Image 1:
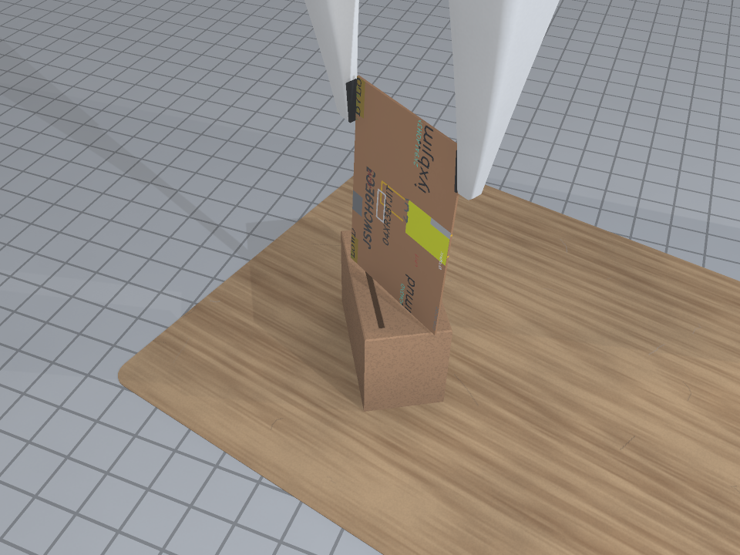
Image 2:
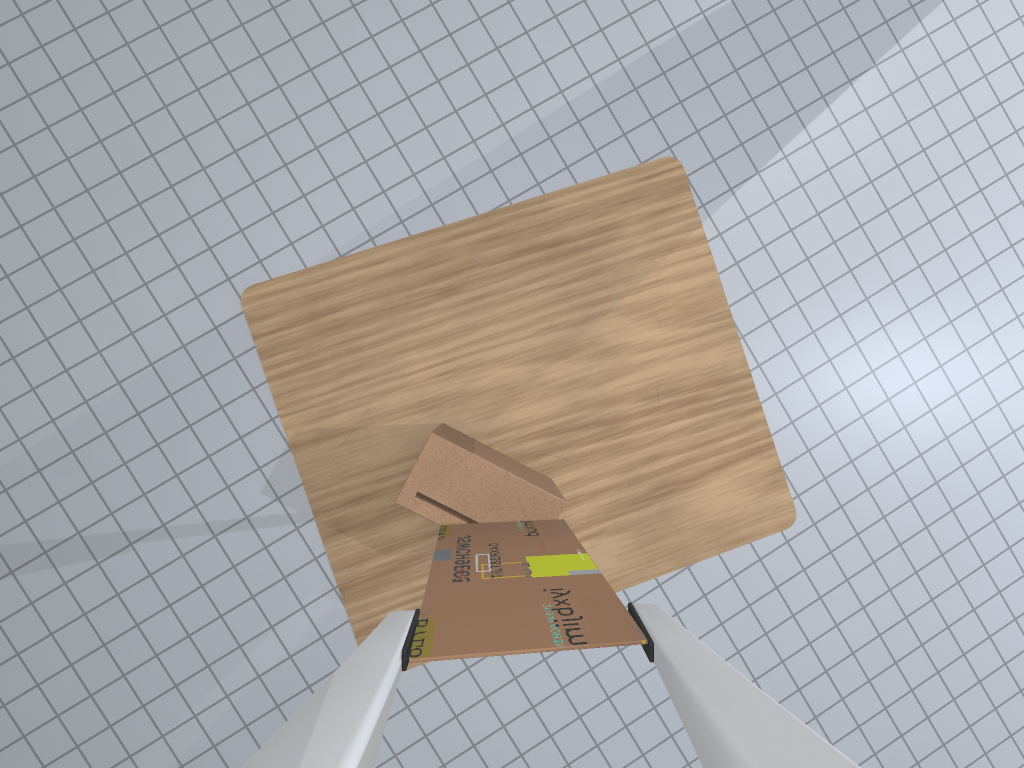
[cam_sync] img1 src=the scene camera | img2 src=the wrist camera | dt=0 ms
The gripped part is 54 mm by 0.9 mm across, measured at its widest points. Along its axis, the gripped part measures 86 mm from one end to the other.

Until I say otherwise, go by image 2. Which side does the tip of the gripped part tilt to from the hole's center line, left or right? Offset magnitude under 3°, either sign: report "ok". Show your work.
Tip at [503, 522]
50 mm back along its center line: [515, 576]
If it were straight, that would be at [508, 577]
The difference has a component of 6.7 px right
At about 3.19 px/mm, that's 6.7 / 3.19 = 2.1 mm
Its rear end leans asin(2.1 / 50) = 2° that way, so its tip points left
So: ok

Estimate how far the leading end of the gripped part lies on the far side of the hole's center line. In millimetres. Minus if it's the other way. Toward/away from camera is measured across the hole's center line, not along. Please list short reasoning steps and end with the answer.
Image 2: tip at [503, 522], hole at [472, 522]
Image 1: tip at [391, 294], hole at [370, 280]
Let g be the gap along the axis, d the offset away from image 2's camera, and s the offset to the right in image 2
s ≈ 13.7 mm
In image 2 it looks -1.3 mm out along the axis: 0.33 g + 0.94 d - 0.11 s = -1.3
In image 1 it looks -5.6 mm out along the axis: 0.73 g - 0.41 d - 0.55 s = -5.6
Solving: g = 2.3 mm, d = -0.6 mm
So: -0.6

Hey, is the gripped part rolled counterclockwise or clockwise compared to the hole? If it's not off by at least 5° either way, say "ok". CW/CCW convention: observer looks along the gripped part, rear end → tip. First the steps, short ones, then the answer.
Across its tip, its midline runs from [444, 525] to [560, 520]
Matched to the hole, that would run from [451, 497] to [554, 548]
So it's rolled about 29° counterclockwise
So: Counterclockwise

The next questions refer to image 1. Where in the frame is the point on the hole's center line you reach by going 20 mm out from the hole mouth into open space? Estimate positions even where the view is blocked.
[370, 243]

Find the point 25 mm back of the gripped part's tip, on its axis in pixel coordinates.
[395, 248]

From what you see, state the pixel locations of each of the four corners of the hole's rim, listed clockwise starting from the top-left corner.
[357, 238], [362, 238], [384, 327], [378, 327]

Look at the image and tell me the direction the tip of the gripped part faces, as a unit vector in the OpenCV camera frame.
[-0.04, 0.71, 0.70]

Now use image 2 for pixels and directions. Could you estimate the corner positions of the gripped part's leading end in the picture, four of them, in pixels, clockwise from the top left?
[444, 524], [560, 519], [560, 521], [444, 526]

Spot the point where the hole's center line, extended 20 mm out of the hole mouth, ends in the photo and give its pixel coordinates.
[469, 540]

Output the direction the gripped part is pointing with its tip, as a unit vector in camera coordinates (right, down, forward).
[-0.10, 0.01, 1.00]

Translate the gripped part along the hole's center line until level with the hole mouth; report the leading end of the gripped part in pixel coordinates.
[503, 521]

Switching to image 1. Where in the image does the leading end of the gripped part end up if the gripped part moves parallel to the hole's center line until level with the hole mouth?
[391, 298]

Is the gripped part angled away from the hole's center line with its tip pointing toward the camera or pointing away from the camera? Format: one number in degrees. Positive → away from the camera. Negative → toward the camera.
2

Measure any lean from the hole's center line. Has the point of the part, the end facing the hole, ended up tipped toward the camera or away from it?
Away from it
